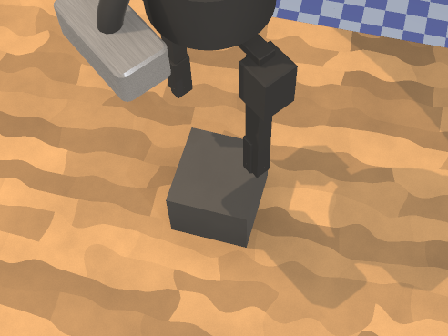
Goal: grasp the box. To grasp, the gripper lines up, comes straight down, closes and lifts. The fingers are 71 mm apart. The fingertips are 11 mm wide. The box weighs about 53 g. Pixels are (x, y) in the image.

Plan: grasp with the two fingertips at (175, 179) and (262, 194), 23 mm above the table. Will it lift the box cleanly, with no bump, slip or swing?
Yes.
